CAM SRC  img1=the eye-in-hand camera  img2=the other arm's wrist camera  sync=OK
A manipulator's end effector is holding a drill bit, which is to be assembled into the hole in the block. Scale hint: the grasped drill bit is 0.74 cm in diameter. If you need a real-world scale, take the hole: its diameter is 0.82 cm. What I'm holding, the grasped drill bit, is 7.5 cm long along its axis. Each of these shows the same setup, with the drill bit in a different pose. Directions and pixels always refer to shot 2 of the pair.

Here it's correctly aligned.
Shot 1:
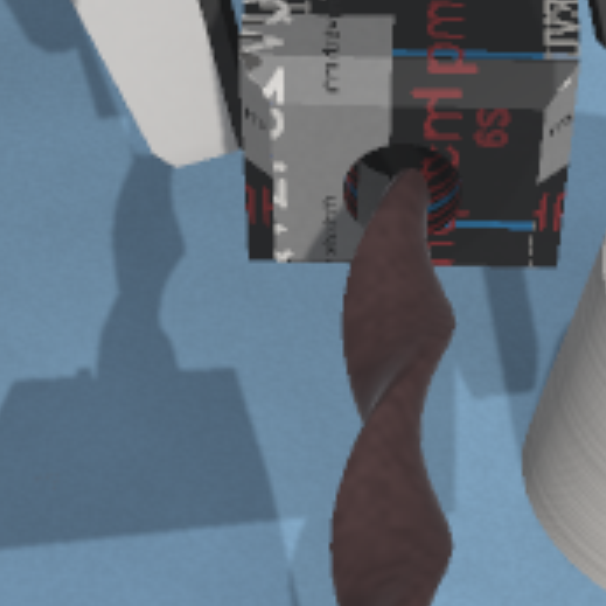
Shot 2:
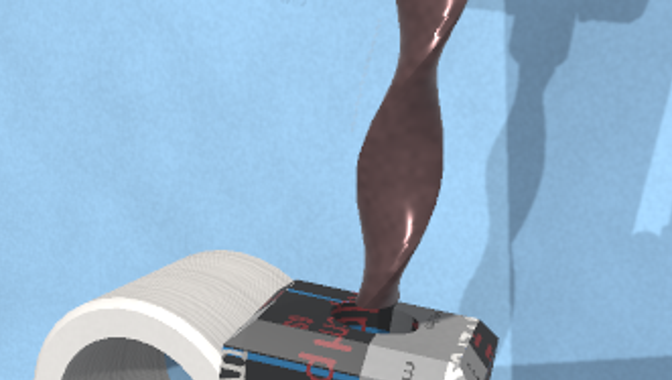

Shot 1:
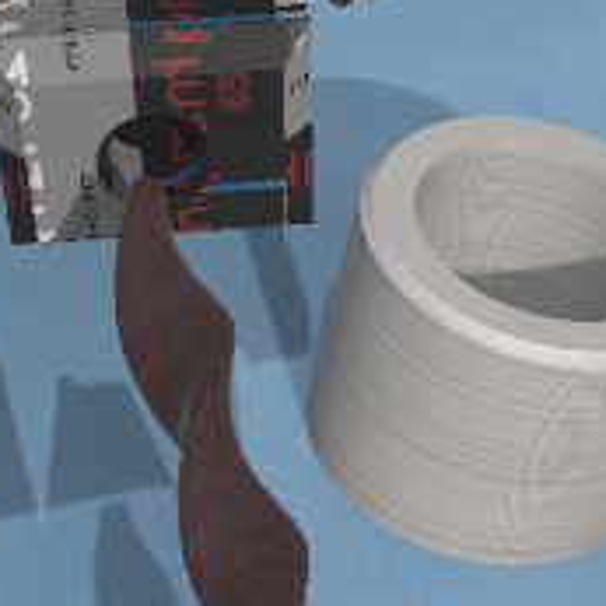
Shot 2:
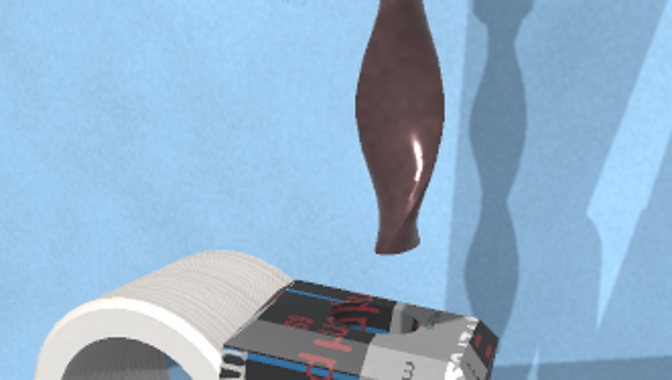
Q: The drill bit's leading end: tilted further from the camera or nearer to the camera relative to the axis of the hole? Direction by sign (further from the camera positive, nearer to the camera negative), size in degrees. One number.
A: -2
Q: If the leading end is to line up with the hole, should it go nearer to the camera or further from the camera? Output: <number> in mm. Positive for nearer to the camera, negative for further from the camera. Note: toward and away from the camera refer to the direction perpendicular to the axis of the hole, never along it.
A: -2
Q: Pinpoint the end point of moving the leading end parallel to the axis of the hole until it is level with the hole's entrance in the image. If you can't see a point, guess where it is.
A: [383, 326]

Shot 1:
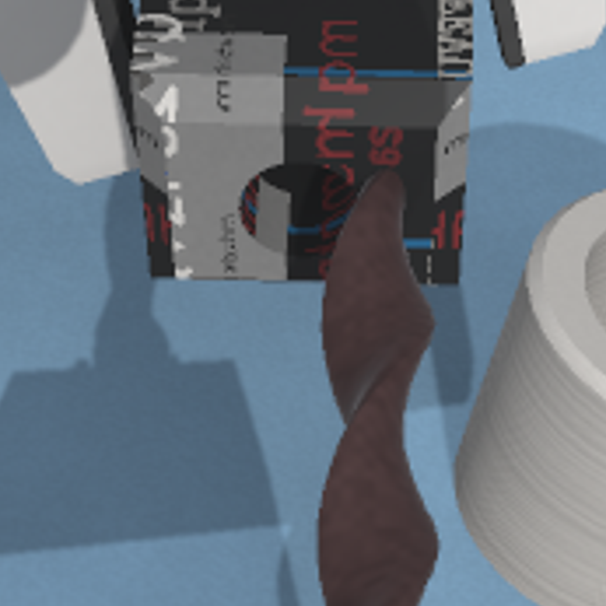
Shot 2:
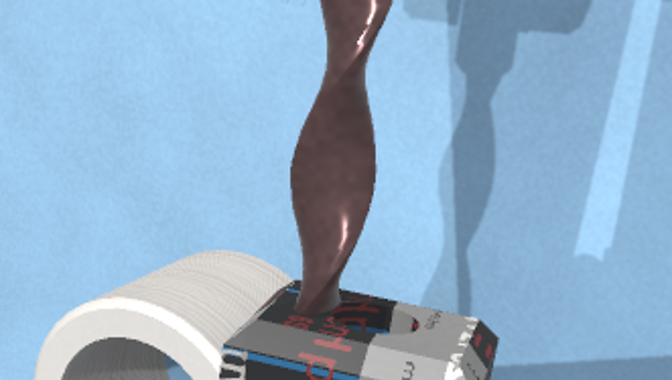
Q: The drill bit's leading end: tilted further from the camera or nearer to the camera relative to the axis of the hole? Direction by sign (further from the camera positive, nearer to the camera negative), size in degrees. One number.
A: 0
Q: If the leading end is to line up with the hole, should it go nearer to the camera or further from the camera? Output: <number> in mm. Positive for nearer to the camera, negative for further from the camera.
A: 1
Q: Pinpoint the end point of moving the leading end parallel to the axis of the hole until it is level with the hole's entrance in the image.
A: [317, 306]
